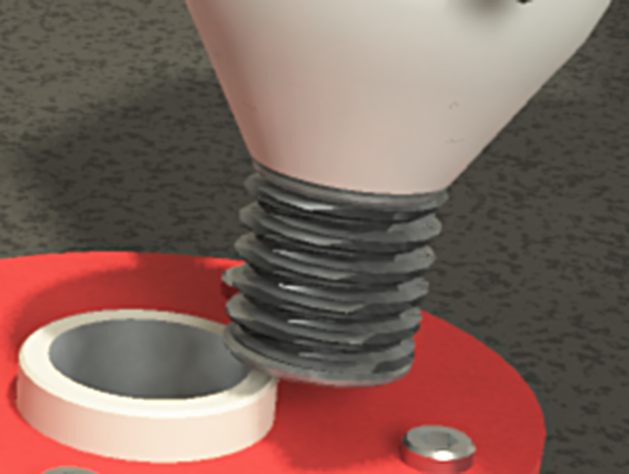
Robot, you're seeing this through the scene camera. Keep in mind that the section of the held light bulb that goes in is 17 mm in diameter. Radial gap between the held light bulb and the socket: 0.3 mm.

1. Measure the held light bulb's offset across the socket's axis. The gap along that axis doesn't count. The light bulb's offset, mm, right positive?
14 mm

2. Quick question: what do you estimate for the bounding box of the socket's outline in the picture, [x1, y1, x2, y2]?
[47, 318, 250, 400]

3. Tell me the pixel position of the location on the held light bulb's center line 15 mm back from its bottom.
(346, 186)

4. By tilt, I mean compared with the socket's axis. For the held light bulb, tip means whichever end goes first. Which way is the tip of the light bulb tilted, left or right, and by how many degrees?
Left, 3 degrees

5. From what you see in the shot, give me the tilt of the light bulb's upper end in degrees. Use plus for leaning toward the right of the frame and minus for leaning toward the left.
3°

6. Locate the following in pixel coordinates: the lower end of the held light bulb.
(315, 356)

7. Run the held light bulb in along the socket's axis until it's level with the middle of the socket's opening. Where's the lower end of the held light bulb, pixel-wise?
(314, 366)

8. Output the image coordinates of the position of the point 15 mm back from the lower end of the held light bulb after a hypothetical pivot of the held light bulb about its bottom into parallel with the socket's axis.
(335, 189)

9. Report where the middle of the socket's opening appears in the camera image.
(148, 358)

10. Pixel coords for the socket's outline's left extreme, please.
(47, 349)

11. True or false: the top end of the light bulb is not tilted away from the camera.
False

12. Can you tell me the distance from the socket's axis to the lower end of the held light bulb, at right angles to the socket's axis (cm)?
1.4

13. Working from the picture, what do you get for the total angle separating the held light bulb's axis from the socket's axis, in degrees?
6
